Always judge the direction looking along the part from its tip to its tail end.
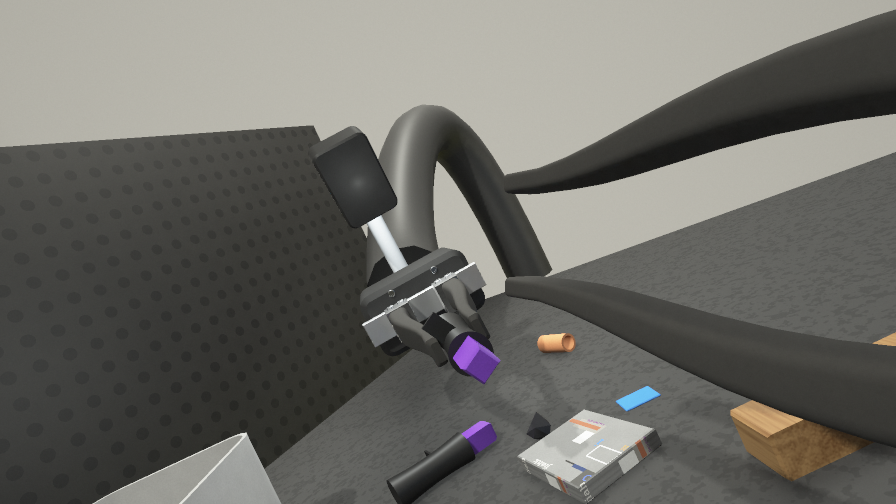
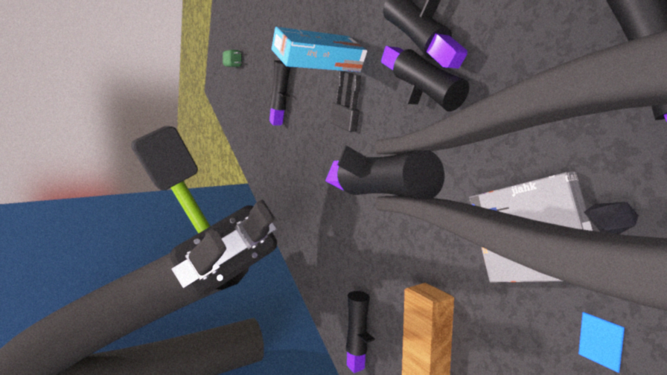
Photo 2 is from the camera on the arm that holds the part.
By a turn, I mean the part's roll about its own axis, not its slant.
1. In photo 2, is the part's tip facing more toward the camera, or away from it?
Away

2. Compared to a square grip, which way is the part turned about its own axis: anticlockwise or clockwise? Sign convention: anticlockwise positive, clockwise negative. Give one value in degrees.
26.0

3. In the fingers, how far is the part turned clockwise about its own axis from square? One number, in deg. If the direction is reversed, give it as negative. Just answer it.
-26.0
